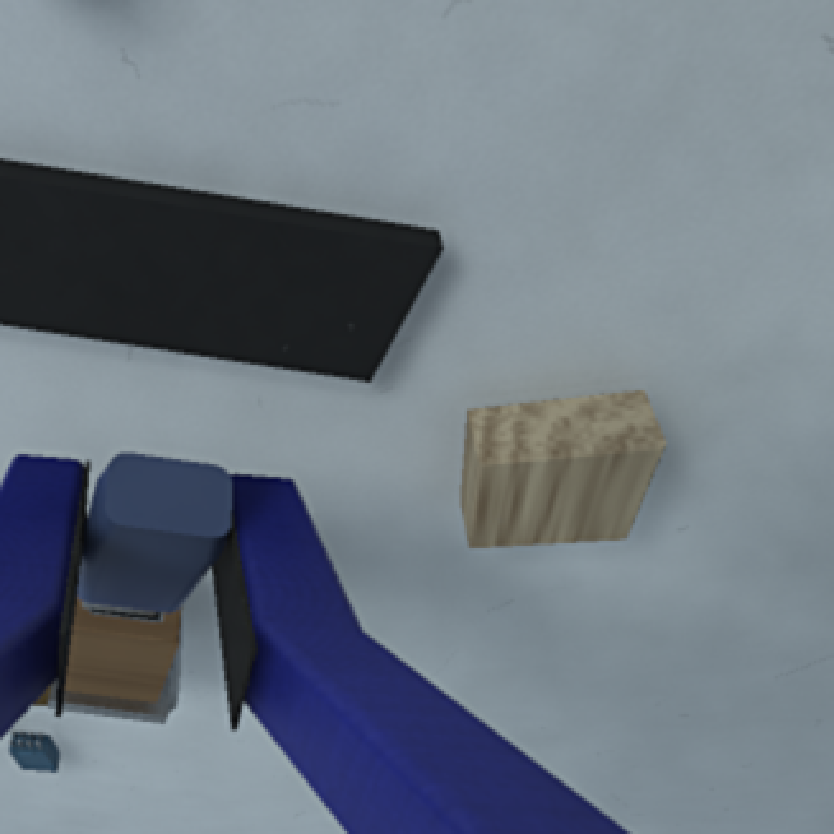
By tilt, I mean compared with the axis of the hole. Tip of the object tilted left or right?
Left
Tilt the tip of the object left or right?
Right
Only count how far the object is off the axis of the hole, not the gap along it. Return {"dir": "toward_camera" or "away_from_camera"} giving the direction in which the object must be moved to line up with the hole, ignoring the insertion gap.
{"dir": "away_from_camera"}
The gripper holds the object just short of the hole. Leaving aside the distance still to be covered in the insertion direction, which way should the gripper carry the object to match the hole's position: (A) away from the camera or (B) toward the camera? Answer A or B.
A
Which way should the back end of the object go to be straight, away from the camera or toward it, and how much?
Away from the camera, 8.6 degrees.
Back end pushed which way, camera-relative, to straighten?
Away from the camera.
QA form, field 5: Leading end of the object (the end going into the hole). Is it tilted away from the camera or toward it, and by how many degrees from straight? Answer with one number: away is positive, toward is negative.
8.6°
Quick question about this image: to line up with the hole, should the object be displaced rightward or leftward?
It should be displaced rightward.
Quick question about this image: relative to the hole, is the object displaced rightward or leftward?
It's displaced leftward.
